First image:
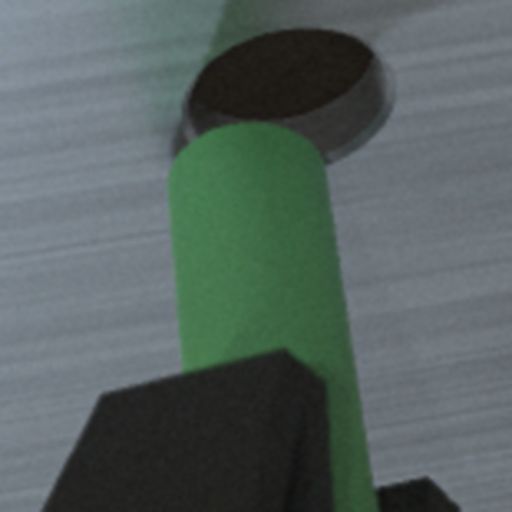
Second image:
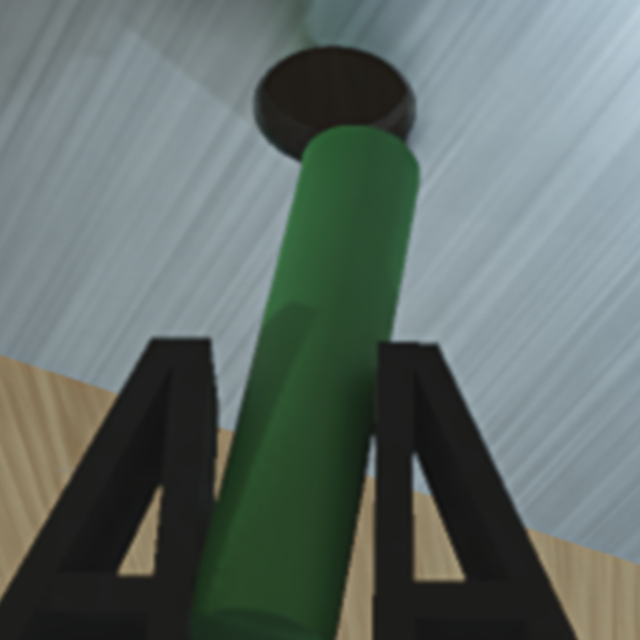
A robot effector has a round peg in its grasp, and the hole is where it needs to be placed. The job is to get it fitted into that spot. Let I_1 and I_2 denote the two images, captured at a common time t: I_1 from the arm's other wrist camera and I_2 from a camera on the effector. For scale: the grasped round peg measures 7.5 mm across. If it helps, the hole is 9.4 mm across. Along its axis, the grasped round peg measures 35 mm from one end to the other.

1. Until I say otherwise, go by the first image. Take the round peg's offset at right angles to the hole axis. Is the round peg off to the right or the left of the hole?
It's off to the left.
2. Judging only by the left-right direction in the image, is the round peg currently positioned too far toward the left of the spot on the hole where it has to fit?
Yes
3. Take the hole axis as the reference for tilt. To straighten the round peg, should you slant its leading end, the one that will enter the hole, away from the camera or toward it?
toward
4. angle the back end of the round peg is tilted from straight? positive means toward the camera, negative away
+7°
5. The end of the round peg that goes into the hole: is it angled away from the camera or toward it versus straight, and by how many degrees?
Away from the camera, 7°
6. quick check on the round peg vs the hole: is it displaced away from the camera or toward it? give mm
away from the camera, 3.0 mm
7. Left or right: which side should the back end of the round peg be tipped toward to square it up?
Right
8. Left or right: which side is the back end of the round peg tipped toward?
Left
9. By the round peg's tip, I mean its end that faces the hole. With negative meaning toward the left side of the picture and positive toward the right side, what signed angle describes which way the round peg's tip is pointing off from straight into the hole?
+3°
